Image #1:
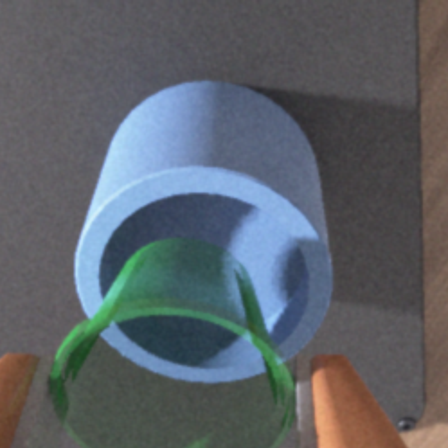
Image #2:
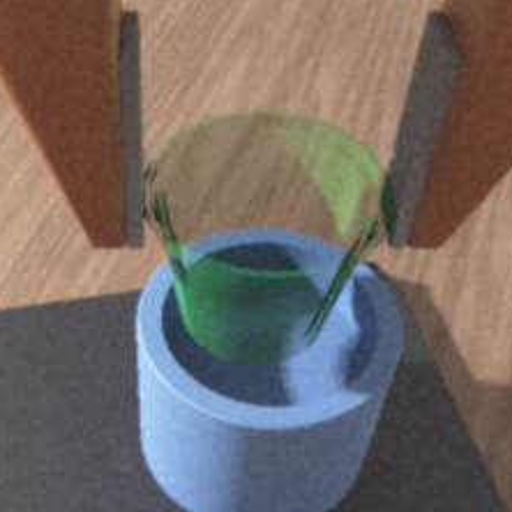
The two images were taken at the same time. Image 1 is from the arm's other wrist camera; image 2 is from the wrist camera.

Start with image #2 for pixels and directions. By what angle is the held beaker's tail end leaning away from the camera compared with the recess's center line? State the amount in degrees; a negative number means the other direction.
0
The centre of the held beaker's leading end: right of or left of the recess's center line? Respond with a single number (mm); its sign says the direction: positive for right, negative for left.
-2.7
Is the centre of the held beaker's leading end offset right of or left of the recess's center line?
Left
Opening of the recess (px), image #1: [204, 290]
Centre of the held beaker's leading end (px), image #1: [187, 298]
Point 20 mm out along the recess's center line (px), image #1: [198, 372]
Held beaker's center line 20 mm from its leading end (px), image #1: [177, 383]
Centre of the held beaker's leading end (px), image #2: [253, 308]
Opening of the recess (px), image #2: [269, 318]
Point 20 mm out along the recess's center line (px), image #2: [283, 224]
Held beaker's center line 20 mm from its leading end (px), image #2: [264, 212]
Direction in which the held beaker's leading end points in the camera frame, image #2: [0.00, 0.59, 0.81]
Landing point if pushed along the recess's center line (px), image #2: [252, 318]
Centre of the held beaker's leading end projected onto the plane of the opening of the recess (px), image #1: [188, 290]
